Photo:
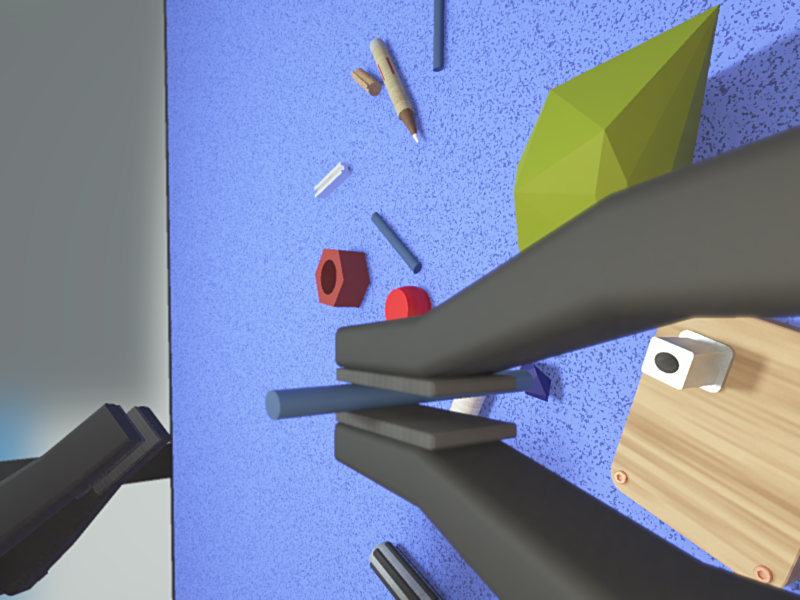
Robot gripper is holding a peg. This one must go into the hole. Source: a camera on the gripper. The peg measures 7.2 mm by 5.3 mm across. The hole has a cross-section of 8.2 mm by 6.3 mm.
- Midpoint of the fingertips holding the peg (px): [374, 391]
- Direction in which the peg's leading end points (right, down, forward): [0.83, 0.01, 0.56]
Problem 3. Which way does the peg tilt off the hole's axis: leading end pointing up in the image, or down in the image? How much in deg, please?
1° up
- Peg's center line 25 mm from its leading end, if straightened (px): [438, 386]
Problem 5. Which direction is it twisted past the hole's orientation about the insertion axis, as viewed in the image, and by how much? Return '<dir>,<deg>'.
counterclockwise,21
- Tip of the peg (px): [522, 380]
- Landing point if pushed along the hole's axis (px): [668, 370]
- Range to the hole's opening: 18.7 cm
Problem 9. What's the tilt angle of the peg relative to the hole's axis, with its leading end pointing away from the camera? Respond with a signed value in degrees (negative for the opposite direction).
0
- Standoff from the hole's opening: 61.9 mm
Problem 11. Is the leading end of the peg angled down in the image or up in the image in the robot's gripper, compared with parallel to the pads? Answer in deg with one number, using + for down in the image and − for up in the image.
-1
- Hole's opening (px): [666, 362]
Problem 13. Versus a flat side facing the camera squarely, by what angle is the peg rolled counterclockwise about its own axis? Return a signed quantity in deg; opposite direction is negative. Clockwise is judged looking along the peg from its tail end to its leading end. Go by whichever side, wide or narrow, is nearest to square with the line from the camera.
-9
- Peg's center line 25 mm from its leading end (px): [438, 388]
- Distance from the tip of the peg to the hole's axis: 2.3 mm
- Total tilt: 1°
